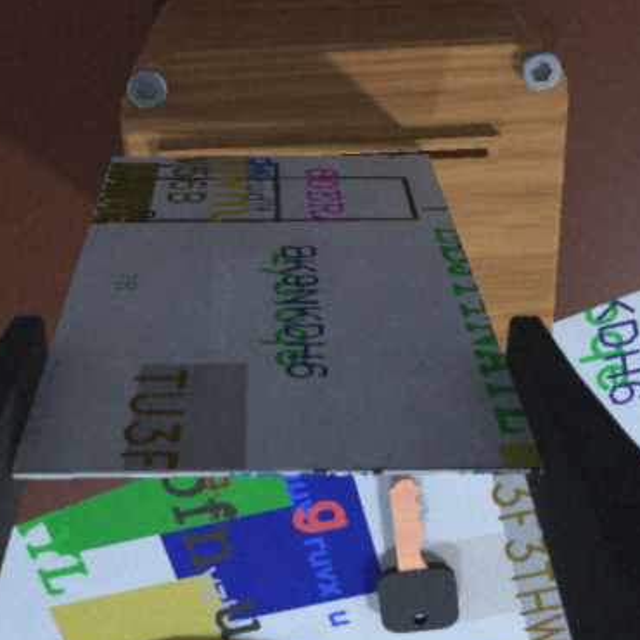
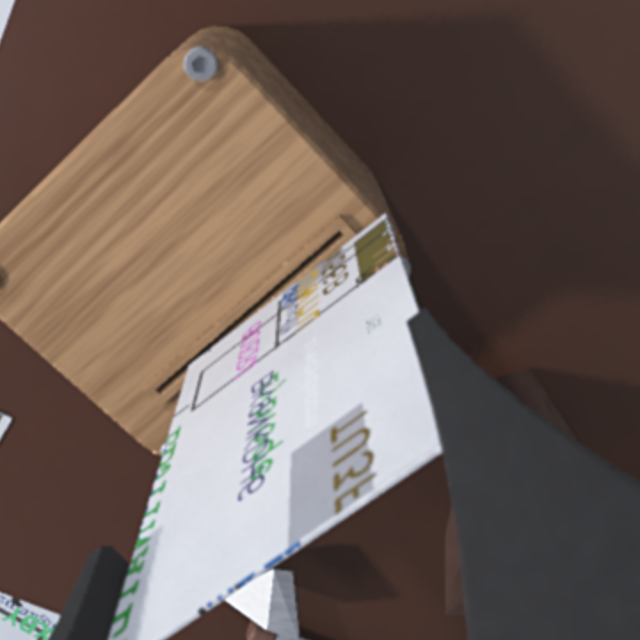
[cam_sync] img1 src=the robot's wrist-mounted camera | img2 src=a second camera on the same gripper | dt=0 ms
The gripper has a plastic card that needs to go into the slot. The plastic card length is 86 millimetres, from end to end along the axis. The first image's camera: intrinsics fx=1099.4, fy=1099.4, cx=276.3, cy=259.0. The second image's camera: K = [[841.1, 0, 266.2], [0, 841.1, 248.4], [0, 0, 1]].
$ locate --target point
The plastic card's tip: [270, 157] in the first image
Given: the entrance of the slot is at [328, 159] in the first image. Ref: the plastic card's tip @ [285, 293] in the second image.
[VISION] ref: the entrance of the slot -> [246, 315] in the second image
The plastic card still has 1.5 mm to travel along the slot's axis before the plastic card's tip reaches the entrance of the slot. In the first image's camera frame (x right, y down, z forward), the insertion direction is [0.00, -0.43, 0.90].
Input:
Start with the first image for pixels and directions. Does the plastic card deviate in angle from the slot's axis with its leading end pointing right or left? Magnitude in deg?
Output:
1° left
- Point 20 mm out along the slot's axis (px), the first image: [334, 203]
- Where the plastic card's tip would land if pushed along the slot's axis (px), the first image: [270, 154]
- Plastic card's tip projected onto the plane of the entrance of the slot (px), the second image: [285, 290]
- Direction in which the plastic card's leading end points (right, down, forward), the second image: [0.04, -0.31, 0.95]
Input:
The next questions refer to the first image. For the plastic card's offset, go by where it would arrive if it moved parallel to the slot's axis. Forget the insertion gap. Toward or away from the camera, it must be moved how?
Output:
Away from the camera
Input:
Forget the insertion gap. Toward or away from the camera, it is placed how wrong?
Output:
Too much toward the camera
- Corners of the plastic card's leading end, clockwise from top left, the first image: [120, 156], [420, 154], [420, 159], [120, 160]
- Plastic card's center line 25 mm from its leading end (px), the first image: [272, 219]
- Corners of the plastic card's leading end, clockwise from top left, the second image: [193, 361], [379, 217], [382, 220], [196, 364]
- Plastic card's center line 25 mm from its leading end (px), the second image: [281, 343]
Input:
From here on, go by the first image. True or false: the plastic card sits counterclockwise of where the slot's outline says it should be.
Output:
False.
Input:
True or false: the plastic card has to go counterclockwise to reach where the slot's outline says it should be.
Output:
True.
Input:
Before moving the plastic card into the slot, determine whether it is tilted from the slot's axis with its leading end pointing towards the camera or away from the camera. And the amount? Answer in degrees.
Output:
2° towards
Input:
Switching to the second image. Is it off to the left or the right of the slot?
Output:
right
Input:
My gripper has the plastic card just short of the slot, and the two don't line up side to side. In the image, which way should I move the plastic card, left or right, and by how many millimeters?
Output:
Left, 8 mm
